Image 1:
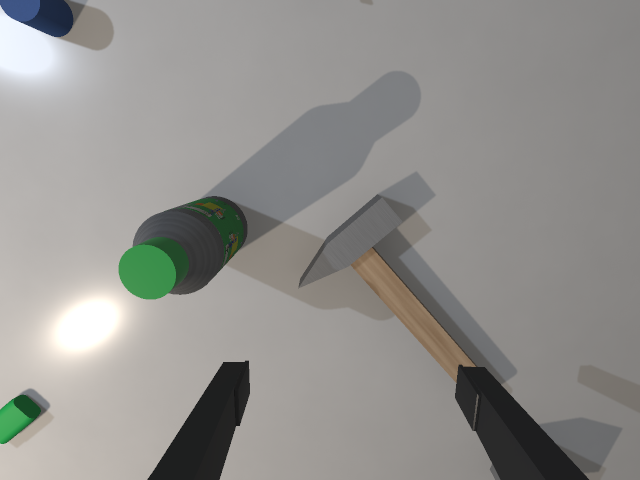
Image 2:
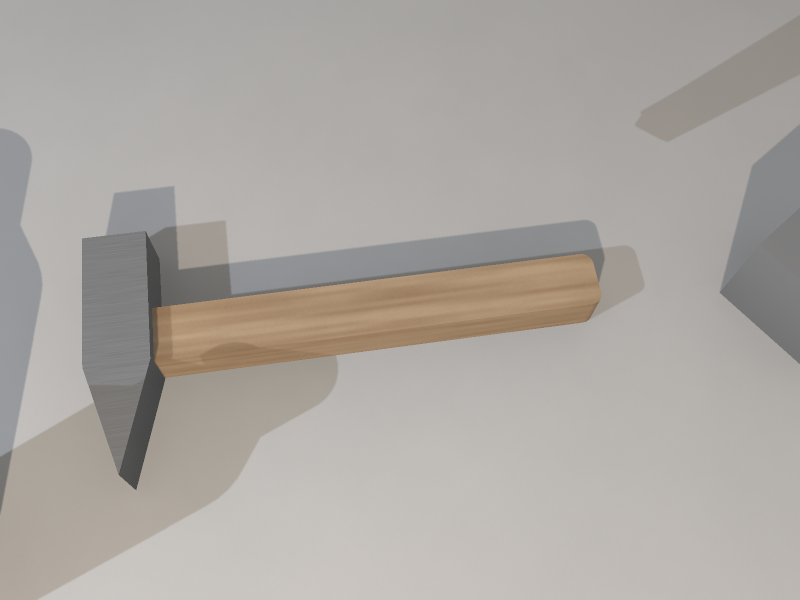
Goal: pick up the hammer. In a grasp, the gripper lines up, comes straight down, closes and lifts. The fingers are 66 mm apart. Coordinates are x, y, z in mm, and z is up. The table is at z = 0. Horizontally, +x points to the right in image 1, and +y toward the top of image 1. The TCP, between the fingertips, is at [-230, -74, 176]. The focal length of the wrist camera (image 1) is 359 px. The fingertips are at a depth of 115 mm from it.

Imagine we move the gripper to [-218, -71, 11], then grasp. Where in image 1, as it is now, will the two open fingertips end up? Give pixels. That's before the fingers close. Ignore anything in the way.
[309, 243] and [395, 245]

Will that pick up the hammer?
Yes

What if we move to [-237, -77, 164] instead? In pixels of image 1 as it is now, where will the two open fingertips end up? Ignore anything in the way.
[238, 363] and [424, 366]

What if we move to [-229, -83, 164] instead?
[259, 378] and [443, 381]

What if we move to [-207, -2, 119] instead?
[323, 148] and [477, 150]

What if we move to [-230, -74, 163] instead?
[257, 355] and [443, 358]
